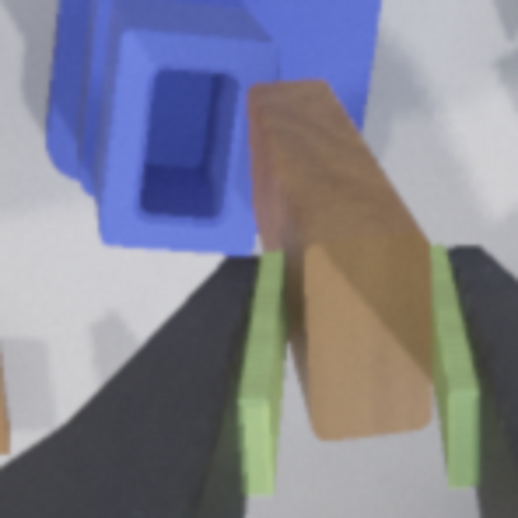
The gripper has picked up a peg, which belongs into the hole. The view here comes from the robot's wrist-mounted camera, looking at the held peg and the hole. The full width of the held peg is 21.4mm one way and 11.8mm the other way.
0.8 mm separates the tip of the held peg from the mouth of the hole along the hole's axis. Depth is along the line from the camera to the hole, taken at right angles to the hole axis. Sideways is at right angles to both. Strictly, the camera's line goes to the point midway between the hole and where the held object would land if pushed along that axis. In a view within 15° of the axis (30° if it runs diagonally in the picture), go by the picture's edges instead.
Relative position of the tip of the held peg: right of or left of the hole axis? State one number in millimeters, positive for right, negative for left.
12.2
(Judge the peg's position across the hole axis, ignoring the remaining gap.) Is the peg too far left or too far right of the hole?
right
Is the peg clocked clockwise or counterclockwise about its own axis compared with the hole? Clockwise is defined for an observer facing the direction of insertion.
counterclockwise
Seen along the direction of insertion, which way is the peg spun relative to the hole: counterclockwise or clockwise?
It's spun counterclockwise.
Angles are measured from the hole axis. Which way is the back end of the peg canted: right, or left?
It's canted left.
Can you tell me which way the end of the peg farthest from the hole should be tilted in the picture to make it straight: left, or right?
Right
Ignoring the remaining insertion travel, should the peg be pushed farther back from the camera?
No.
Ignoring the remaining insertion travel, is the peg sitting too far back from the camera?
Yes.
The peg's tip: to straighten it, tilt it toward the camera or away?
Toward, by 3°.
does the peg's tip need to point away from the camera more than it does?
no
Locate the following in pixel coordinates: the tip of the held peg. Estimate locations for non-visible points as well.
(291, 153)
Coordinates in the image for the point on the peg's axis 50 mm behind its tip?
(352, 298)
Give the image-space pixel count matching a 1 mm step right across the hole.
7.2
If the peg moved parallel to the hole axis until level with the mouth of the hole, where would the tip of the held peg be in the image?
(290, 151)
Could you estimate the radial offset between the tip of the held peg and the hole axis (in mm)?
14.3 mm
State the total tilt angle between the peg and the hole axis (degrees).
5°
